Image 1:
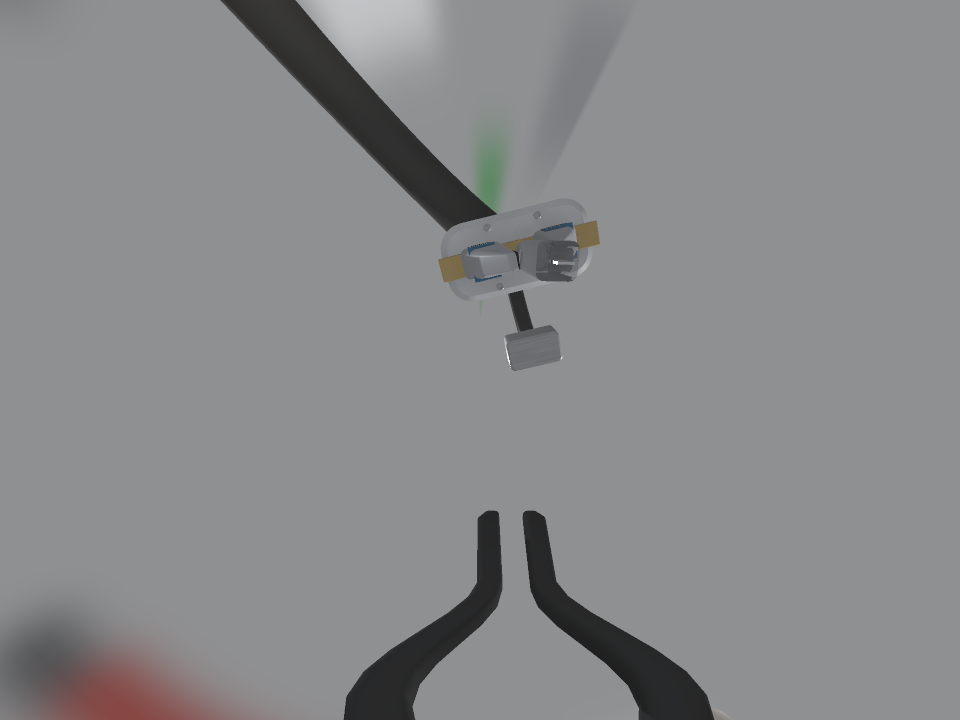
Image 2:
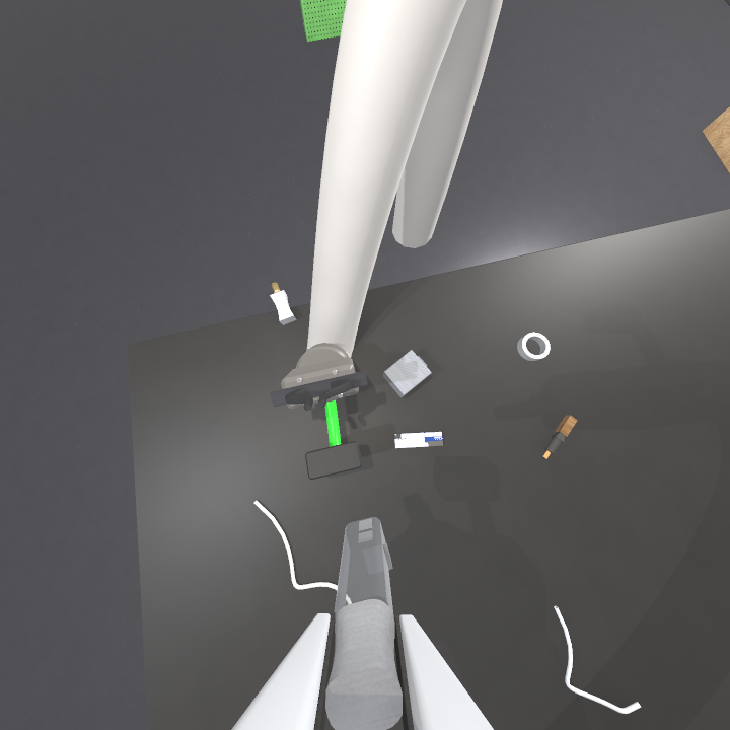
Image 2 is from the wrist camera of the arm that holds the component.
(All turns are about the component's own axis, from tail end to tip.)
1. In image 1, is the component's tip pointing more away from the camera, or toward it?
Toward
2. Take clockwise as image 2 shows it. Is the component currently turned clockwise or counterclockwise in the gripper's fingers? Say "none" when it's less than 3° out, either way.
Counterclockwise
